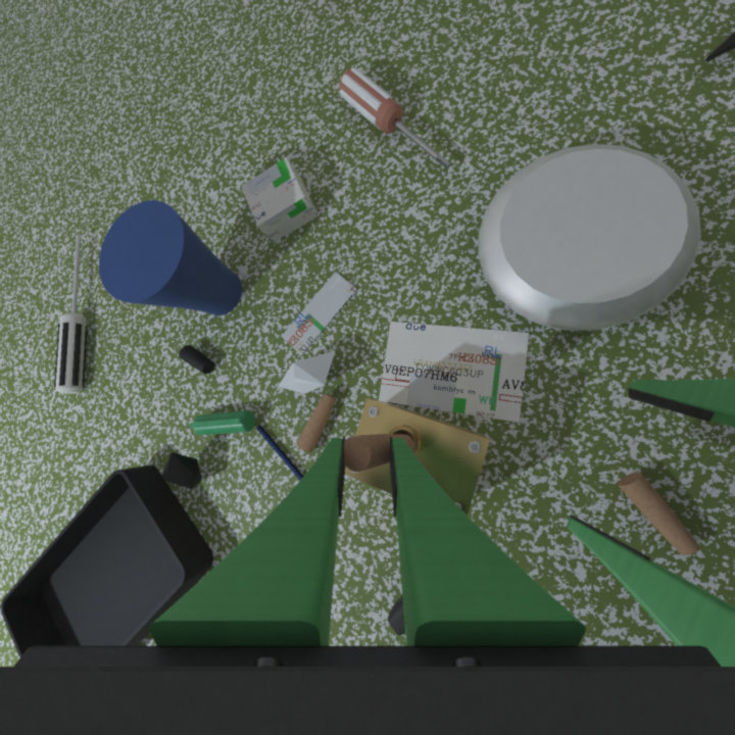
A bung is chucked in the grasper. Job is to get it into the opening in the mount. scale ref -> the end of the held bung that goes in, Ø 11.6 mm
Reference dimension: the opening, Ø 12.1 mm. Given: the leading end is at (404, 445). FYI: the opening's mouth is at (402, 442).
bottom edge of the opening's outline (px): (402, 455)
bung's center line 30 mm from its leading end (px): (369, 451)
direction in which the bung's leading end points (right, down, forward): [0.54, 0.12, 0.84]
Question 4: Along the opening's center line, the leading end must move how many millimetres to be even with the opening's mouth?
Unclear when looking along the axis: about 1 to 19 mm. A look from the side would settle it.
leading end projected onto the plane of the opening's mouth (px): (408, 443)
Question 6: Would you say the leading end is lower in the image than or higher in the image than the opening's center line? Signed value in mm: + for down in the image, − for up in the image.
0.2
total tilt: 17 degrees
